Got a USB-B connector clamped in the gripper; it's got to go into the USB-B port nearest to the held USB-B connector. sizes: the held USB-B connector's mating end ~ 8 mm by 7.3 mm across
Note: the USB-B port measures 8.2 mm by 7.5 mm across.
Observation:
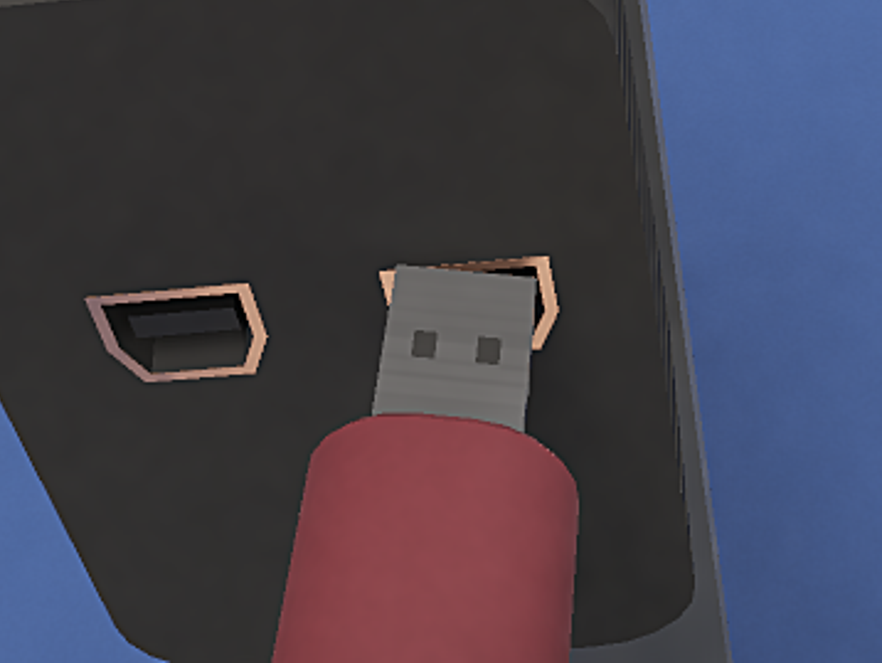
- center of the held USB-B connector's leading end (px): (465, 311)
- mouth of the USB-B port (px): (473, 309)
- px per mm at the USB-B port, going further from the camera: 10.0
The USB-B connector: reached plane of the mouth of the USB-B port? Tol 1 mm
yes
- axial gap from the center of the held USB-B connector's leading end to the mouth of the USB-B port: 1.0 mm
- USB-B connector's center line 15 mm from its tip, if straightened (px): (469, 557)
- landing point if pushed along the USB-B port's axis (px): (465, 297)
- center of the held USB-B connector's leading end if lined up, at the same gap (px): (474, 323)
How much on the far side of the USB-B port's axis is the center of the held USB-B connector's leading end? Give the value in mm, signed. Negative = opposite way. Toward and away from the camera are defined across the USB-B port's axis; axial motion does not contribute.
-1.2
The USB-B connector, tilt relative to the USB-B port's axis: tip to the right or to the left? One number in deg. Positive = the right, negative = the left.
6
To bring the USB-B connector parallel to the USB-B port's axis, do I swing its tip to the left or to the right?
left
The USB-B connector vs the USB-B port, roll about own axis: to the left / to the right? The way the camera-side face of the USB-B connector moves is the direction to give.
right
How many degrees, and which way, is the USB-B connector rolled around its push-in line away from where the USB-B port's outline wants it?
9° clockwise.
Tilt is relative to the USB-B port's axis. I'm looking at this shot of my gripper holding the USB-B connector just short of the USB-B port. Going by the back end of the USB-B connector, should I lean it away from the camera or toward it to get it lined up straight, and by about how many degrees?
Away from the camera, 7°
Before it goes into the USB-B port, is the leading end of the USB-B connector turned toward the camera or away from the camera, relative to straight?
away
